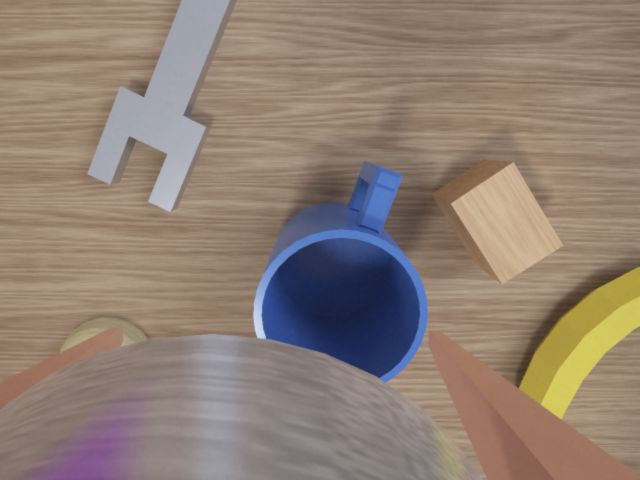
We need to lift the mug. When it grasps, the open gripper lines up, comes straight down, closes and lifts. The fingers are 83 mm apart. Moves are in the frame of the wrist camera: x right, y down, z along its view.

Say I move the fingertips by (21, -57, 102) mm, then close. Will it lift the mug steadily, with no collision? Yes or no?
Yes

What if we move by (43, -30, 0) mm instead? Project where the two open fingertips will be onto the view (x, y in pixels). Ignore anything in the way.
(281, 223) and (585, 227)

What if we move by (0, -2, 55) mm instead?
(182, 301) and (396, 304)
